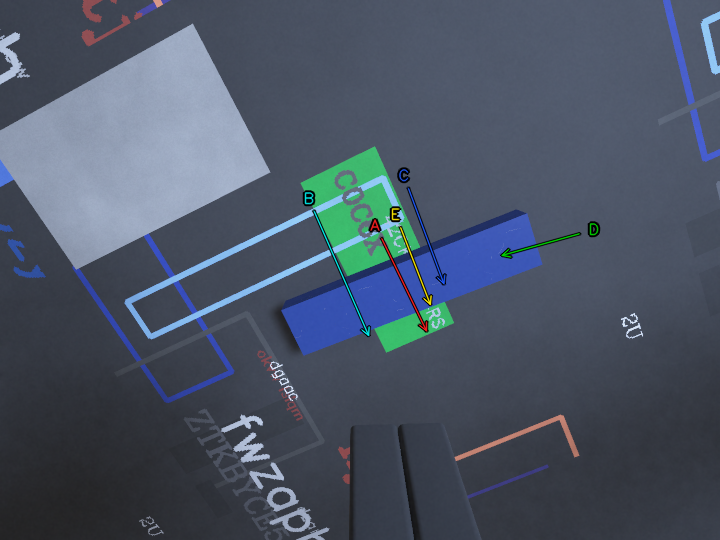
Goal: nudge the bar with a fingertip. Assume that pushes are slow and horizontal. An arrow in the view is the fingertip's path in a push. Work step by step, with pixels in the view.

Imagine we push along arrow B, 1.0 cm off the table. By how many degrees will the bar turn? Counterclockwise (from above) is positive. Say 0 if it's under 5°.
Center of mass: (408, 283)
Path: (314, 210) to (368, 335)
Looking along the push, its line passes 3.6 cm right of the center of mass.
Pushing on the right turns it counterclockwise.
Answer: 32
